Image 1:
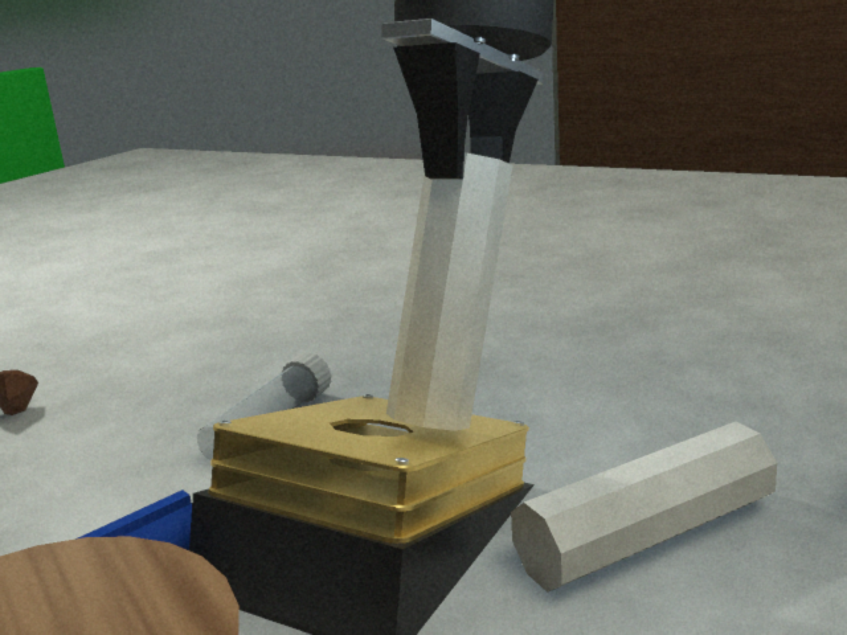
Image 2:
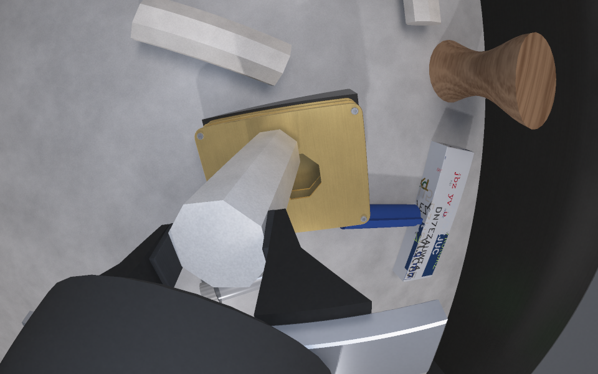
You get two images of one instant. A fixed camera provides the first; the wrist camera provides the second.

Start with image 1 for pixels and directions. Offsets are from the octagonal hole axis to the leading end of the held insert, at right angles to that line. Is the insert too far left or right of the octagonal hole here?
right
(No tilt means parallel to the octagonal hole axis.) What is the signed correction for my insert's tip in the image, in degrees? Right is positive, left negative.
4°
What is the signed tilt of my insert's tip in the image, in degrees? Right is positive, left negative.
-4°
